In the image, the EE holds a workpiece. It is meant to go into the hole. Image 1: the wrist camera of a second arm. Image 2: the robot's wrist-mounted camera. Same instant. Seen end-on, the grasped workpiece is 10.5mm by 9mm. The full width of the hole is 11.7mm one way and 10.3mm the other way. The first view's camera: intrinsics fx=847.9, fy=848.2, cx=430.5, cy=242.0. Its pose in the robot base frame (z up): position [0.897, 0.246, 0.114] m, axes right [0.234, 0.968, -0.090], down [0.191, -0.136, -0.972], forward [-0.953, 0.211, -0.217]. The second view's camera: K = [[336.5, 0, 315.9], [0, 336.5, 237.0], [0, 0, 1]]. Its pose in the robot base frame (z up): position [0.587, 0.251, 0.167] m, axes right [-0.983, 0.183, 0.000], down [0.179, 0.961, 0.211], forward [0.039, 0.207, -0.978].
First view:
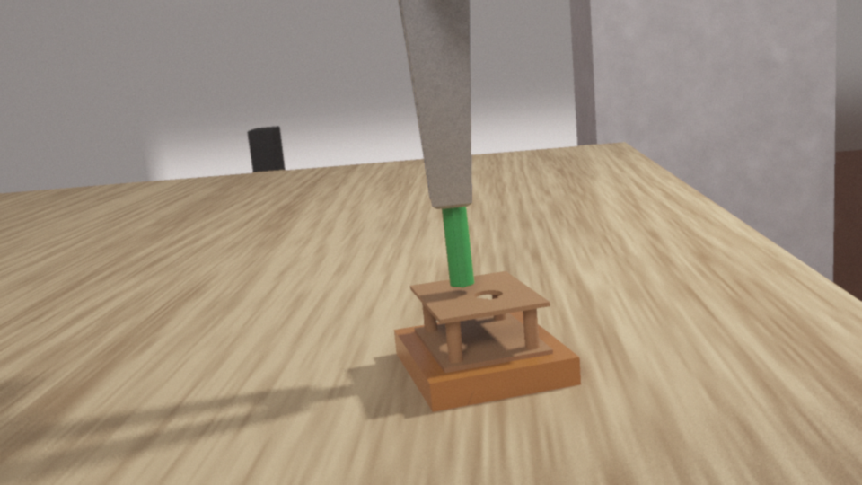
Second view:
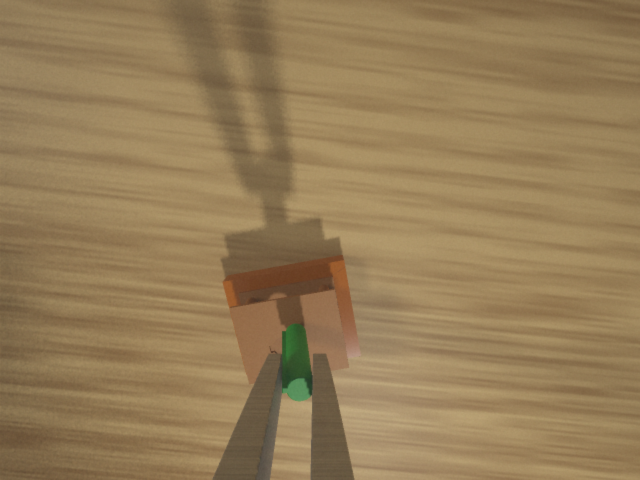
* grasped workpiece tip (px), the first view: (462, 285)
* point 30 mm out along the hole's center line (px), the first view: (482, 212)
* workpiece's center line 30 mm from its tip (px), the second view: (298, 372)
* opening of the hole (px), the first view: (488, 294)
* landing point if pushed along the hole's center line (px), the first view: (462, 292)
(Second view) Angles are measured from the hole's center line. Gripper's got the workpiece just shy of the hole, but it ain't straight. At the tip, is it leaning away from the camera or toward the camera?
Away
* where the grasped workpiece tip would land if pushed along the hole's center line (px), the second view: (296, 329)
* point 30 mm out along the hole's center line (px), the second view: (276, 390)
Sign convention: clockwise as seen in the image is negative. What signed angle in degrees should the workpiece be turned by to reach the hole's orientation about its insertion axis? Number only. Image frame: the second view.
11
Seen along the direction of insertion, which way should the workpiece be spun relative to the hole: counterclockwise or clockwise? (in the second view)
It should be spun counterclockwise.
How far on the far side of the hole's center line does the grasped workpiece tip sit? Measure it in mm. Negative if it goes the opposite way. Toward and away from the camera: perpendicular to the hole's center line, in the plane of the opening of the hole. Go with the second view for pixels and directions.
-9
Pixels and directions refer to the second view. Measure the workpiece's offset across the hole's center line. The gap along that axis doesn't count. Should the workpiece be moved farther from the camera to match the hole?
Yes
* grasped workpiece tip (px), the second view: (295, 332)
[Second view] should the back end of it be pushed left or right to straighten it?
left
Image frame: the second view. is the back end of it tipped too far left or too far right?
right
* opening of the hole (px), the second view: (284, 347)
